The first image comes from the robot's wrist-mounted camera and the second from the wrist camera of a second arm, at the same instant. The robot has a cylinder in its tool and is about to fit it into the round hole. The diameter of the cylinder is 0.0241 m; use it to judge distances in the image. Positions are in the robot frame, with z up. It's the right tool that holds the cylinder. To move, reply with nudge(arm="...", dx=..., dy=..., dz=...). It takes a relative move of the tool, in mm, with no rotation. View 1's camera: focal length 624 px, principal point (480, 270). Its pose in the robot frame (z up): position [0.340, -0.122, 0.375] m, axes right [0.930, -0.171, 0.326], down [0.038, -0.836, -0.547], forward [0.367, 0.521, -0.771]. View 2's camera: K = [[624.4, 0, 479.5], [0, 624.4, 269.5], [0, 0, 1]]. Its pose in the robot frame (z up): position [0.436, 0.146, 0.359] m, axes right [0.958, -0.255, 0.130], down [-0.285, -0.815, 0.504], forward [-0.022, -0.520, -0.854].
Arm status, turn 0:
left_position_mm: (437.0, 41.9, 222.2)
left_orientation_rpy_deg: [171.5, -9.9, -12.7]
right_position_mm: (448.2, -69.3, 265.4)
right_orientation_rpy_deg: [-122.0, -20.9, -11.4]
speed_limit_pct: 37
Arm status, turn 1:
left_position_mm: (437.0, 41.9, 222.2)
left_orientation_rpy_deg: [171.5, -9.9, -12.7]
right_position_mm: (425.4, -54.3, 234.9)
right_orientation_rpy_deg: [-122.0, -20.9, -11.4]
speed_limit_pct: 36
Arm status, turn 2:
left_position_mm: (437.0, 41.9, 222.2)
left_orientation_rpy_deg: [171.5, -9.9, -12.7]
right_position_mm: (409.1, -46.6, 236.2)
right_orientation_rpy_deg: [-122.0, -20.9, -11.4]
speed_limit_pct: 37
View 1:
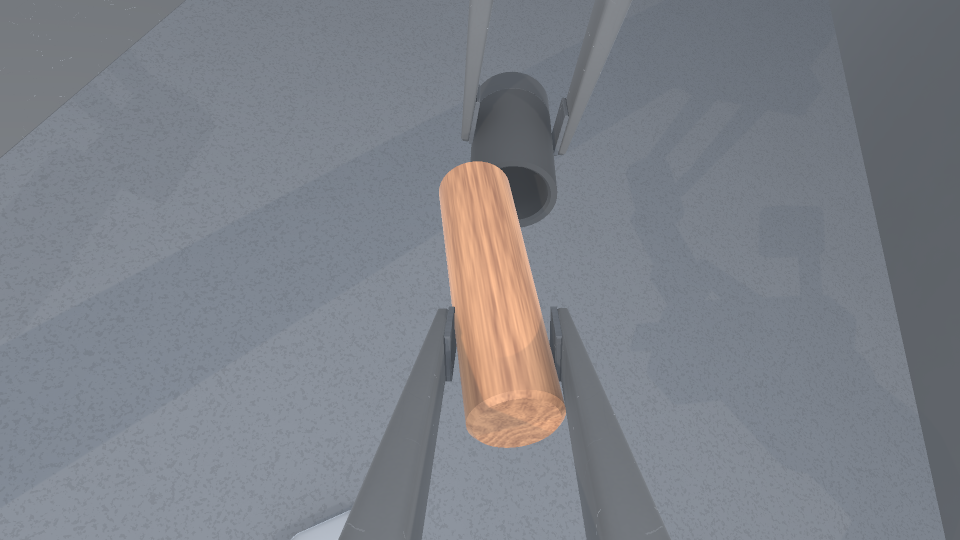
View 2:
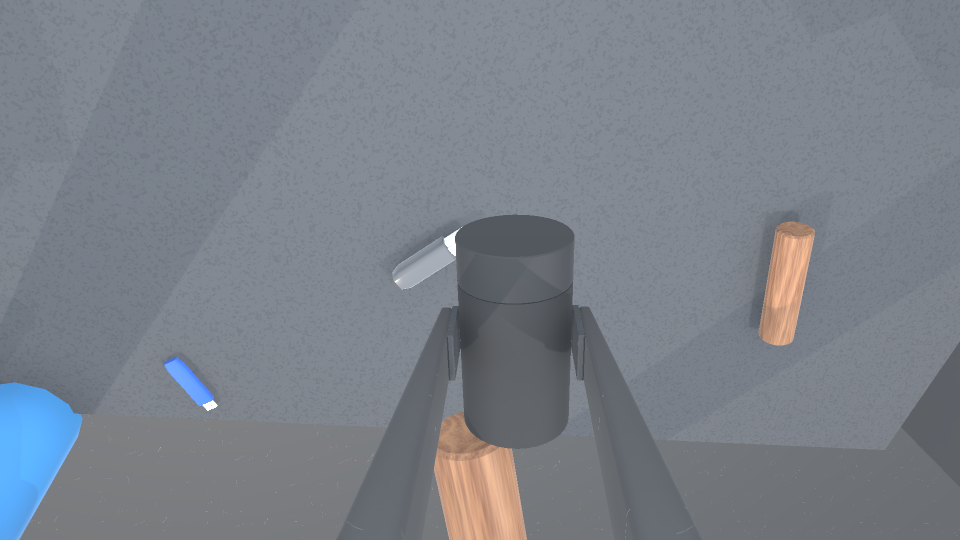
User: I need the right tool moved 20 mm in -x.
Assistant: nudge(arm="right", dx=-20.0, dy=0.0, dz=0.0)
